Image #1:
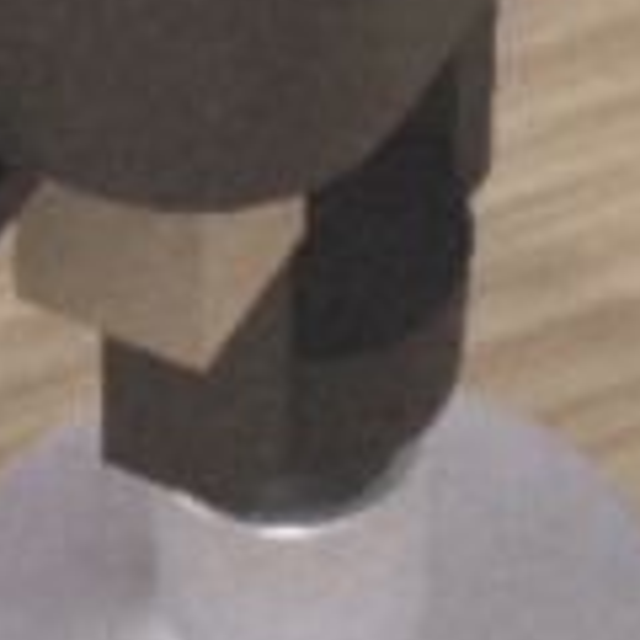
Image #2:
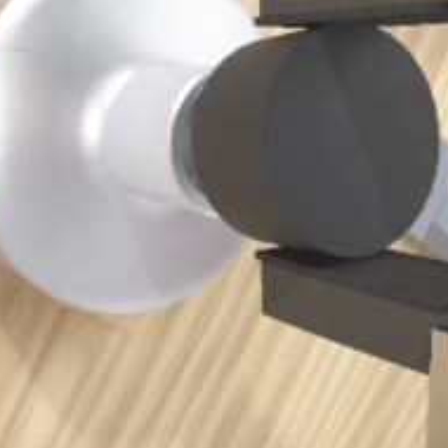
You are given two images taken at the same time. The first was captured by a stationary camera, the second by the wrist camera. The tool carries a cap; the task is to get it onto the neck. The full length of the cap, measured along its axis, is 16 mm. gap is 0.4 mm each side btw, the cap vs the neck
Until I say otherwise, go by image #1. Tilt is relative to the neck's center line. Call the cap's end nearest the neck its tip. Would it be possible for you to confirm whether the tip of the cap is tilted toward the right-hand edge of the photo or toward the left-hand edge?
It is tilted toward the left-hand edge.
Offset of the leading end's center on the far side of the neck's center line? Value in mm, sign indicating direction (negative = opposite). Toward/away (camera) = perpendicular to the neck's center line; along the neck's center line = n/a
-2.1
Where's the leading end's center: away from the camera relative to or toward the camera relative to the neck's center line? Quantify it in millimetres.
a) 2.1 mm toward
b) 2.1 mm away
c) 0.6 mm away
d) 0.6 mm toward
a
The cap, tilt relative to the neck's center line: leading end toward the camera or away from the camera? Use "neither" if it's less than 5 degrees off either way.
Away
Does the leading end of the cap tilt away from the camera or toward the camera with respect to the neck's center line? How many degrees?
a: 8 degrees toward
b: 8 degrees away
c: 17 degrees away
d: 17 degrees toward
b
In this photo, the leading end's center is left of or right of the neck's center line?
Right
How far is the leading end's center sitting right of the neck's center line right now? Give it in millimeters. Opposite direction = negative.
1.0
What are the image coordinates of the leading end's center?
(296, 342)
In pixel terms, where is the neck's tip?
(287, 432)
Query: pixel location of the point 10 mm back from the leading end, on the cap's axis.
(301, 271)
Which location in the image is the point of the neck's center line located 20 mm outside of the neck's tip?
(281, 268)
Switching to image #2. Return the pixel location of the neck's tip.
(232, 142)
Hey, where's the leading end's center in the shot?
(281, 140)
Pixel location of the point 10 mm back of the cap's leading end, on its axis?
(327, 139)
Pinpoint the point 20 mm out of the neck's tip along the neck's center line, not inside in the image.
(327, 153)
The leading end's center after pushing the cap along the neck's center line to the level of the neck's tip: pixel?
(222, 134)
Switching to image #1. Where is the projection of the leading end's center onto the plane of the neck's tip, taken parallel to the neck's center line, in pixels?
(300, 449)
